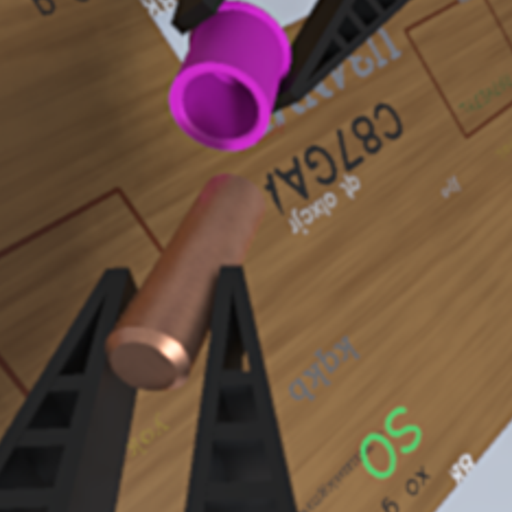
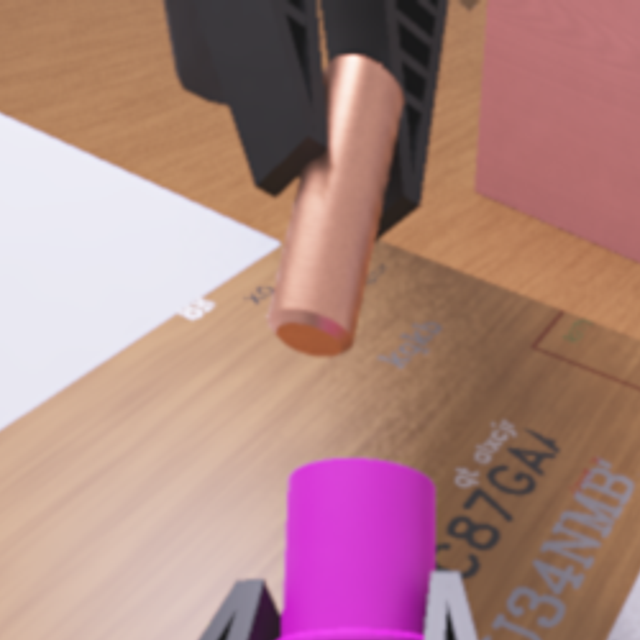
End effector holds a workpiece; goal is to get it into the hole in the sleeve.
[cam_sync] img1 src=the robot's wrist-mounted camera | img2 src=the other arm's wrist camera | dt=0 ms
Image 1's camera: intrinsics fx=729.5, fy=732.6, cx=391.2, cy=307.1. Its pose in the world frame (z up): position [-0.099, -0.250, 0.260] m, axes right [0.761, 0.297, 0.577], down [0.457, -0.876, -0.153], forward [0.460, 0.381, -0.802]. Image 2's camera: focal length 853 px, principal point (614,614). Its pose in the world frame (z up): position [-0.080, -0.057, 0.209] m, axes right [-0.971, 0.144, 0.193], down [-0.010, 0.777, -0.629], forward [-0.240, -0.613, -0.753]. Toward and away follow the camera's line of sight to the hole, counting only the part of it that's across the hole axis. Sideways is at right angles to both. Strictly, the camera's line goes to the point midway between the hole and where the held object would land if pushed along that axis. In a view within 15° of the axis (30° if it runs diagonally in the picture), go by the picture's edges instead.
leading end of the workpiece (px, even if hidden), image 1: (235,199)
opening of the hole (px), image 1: (219,108)
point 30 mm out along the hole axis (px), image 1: (191,192)
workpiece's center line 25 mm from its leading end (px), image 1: (196,270)
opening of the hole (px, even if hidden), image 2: (363,486)
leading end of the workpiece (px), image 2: (309,340)
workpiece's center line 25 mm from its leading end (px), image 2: (338,207)
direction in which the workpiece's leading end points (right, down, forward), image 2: [-0.12, 0.97, -0.22]
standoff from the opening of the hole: 24.7 mm
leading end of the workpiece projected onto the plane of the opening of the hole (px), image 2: (303,484)
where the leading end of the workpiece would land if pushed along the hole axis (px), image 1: (253,131)
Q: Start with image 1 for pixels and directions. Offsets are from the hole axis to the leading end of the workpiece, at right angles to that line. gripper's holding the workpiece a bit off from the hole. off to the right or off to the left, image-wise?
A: to the right
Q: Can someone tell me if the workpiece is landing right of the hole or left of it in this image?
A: It's landing right of it.
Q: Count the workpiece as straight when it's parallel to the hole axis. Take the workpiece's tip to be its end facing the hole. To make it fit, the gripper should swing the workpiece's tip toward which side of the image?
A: Left
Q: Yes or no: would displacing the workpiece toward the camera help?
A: Yes
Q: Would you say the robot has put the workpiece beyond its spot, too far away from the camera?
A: Yes
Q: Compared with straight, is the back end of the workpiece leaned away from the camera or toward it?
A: Toward the camera
